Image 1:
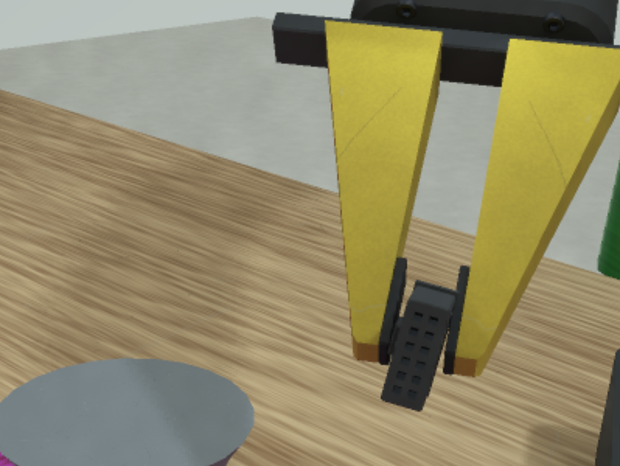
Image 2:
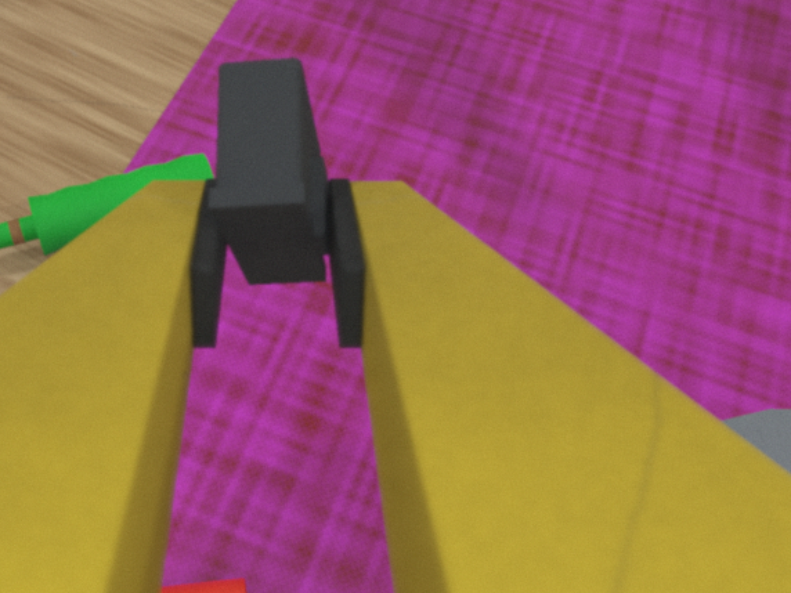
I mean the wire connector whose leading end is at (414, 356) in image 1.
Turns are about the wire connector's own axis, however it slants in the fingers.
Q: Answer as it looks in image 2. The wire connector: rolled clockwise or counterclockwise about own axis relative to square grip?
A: counterclockwise

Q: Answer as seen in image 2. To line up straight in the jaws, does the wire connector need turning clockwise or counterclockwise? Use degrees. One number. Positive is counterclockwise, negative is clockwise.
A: -8
